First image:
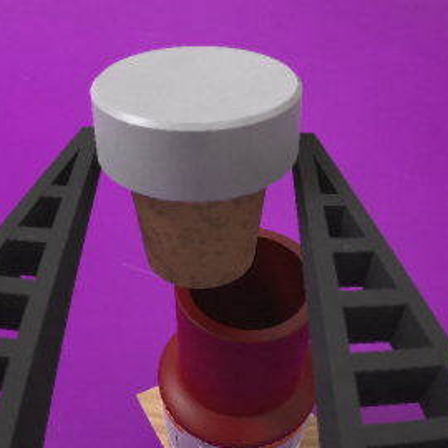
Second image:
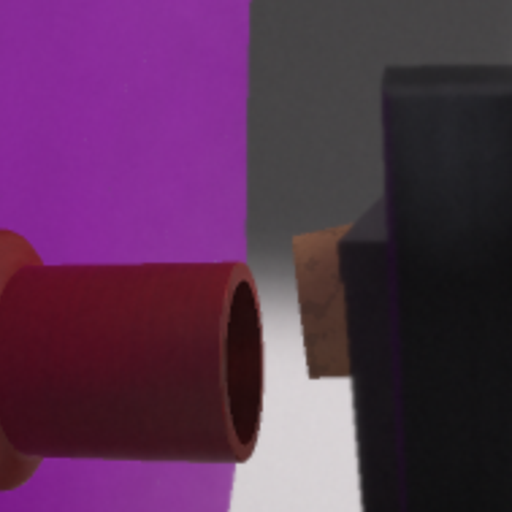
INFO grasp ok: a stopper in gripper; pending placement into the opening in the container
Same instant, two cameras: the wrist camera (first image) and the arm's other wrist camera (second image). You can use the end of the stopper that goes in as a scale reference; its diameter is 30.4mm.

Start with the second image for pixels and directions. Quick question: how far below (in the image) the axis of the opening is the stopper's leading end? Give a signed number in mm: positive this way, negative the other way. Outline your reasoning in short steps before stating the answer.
Leading end at x=300, y=307, opening at x=245, y=362
Gap along the axis ≈ 11.9 mm
Pushed straight in, it lands at x=236, y=308
Its miss has a component of 54.2 px up in the image
Scale that way ≈ 5.38 px/mm
Offset = 54.2 / 5.38 = 10.1 mm
Answer: -10.1
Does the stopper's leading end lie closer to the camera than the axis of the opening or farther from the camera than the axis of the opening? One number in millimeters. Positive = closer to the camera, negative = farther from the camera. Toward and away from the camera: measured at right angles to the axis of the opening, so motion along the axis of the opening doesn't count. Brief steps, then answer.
The second image: leading end at x=300, y=307, opening at x=245, y=362
The first image: leading end at x=200, y=251, opening at x=248, y=279
Let g be the gap along the axis, d the offset away from the second image's camera, and s the offset downward in the second image
s ≈ -10.1 mm
In the second image it looks 10.0 mm out along the axis: 0.98 g + 0.21 d + 0.01 s = 10.0
In the first image it looks 5.5 mm out along the axis: 0.62 g + 0.72 d - 0.33 s = 5.5
Solving: g = 11.8 mm, d = -7.2 mm
Answer: +7.2
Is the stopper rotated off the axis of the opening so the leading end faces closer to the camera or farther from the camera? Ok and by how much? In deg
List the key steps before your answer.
If it were straight, the stopper would be seen about 81° from end-on
It's seen about 89° from end-on
Its tail end leans 89 - 81 = 8° farther from the camera, so its leading end points closer to the camera
Answer: 8 degrees closer
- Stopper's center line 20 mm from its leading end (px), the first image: x=198, y=181
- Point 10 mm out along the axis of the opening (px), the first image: x=250, y=254
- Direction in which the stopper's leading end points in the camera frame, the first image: [-0.01, 0.90, 0.43]
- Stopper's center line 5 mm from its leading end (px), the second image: x=327, y=304
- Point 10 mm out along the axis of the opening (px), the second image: x=297, y=362
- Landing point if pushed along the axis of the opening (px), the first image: x=200, y=281
